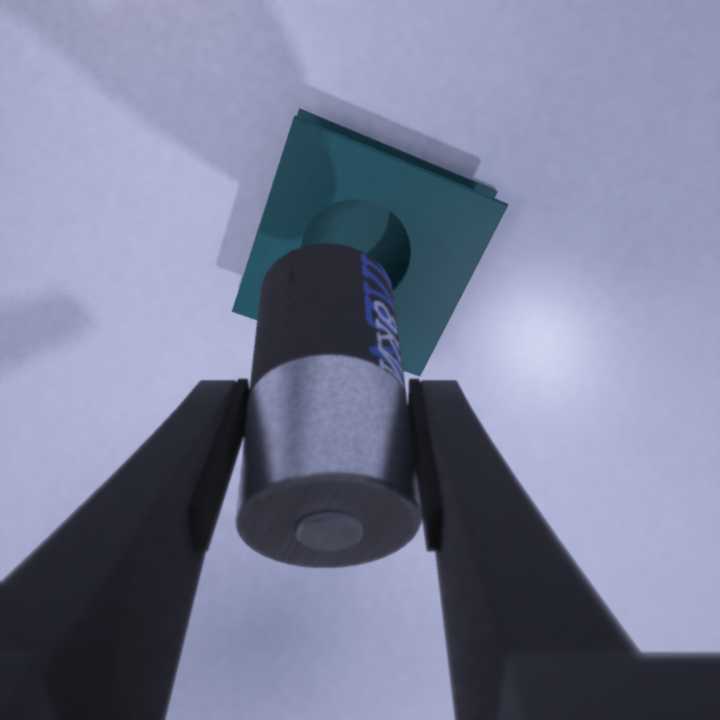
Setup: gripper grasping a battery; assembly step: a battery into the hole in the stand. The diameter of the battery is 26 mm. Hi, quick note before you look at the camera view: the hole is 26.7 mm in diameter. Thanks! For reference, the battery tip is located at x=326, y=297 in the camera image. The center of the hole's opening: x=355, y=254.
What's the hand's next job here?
Tilt the battery's rear end 4° left and 16° closer to the camera, pivoting on its tip. Shift the battery 6 mm right and 1 mm farther from the camera. Then guide it straight in.
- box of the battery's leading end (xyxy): [260, 242, 392, 344]
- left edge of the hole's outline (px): x=300, y=250
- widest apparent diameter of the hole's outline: 110 px
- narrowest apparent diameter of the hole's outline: 105 px
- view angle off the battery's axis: 40°
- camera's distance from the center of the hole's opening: 14.8 cm
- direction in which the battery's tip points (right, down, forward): [-0.05, -0.71, 0.70]
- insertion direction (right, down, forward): [0.00, -0.49, 0.87]
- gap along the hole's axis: 30 mm
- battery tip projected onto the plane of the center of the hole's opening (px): x=332, y=248
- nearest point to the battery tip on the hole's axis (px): x=355, y=304
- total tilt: 17°
